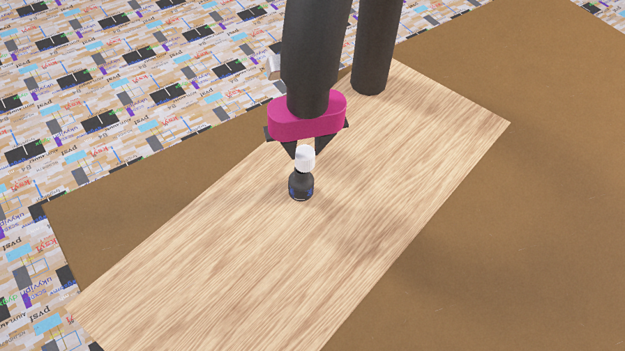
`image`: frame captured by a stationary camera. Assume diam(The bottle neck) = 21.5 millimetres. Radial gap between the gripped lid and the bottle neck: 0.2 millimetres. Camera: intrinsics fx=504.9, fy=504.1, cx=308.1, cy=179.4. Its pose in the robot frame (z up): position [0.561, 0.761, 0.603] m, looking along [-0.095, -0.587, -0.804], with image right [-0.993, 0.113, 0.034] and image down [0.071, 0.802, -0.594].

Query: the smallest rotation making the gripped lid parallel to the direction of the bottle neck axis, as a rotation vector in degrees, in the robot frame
[4, -2, 0]
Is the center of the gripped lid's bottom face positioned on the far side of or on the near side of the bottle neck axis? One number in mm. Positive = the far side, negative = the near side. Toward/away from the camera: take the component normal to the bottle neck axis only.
-0.7
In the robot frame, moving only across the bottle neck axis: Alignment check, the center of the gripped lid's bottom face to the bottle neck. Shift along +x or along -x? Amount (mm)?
+x, 3.9 mm
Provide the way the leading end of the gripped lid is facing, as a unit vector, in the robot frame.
[-0.04, -0.06, -1.00]
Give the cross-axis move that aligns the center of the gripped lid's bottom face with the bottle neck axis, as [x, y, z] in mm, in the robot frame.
[3.9, -1.2, 0.0]
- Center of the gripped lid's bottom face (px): (304, 164)
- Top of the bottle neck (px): (301, 169)
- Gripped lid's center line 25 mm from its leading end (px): (304, 153)
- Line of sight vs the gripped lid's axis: 34.4°
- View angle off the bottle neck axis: 37.7°
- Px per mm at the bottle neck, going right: 0.7
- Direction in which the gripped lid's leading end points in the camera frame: [0.00, 0.54, 0.84]
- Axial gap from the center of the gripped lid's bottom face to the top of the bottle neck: 11.8 mm
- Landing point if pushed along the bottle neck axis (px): (304, 169)
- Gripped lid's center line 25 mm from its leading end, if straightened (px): (305, 152)
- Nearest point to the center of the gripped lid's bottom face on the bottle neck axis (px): (301, 163)
